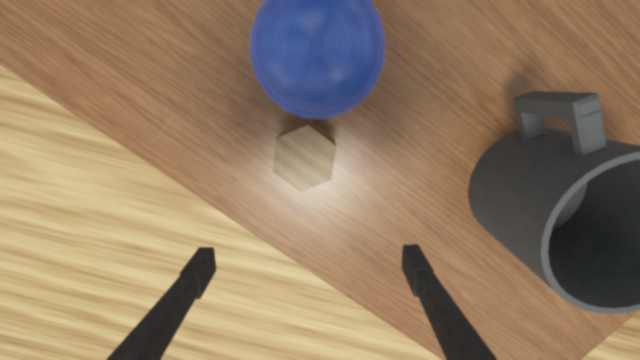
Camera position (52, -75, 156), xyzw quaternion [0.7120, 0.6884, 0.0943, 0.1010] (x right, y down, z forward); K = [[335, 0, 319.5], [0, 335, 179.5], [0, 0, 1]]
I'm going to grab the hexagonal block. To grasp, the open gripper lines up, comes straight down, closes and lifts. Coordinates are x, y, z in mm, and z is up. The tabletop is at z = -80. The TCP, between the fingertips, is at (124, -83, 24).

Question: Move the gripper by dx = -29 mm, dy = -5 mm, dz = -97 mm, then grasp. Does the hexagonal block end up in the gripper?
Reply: Yes.

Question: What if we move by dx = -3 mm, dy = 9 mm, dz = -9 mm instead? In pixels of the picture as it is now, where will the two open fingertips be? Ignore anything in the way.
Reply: (241, 242) and (418, 240)

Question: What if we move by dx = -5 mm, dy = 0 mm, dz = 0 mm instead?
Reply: (214, 249) and (402, 246)

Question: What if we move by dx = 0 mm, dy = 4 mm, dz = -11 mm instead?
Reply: (231, 247) and (405, 244)

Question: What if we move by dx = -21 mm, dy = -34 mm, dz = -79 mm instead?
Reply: (197, 170) and (322, 168)

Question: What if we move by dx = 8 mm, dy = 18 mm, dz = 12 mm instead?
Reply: (252, 289) and (450, 286)

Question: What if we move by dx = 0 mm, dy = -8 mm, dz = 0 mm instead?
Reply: (197, 259) and (382, 257)

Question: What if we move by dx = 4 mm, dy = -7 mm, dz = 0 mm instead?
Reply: (201, 268) and (385, 265)
